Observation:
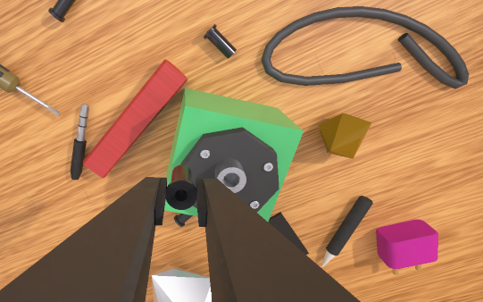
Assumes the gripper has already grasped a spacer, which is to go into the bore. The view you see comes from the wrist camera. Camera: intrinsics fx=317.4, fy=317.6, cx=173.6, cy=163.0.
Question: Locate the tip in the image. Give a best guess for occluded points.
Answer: (181, 174)
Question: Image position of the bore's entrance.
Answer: (231, 180)
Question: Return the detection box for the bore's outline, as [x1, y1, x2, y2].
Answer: [223, 173, 239, 187]
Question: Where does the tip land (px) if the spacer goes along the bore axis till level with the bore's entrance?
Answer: (182, 143)
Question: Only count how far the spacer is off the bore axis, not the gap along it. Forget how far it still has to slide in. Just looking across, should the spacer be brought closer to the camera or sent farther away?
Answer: farther away
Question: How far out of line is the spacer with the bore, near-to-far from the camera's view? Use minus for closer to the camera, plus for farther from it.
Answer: -26.5 mm
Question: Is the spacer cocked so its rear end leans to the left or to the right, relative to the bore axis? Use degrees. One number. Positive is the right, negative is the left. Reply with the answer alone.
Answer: 1
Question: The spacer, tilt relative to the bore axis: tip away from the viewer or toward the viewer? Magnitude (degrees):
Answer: Away, 6°
